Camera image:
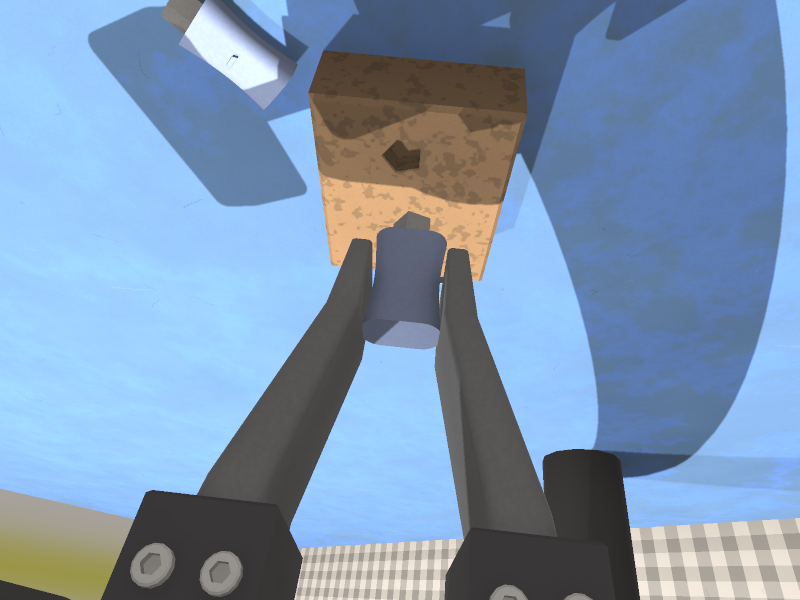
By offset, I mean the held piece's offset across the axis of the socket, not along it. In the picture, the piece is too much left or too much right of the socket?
Too much right
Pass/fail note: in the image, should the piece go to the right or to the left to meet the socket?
To the left
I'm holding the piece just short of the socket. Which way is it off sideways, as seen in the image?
Right.
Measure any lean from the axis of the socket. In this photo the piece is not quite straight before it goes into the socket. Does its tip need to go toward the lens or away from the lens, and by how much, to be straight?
Toward the lens, 3°
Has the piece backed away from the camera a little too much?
No
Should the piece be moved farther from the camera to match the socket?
Yes
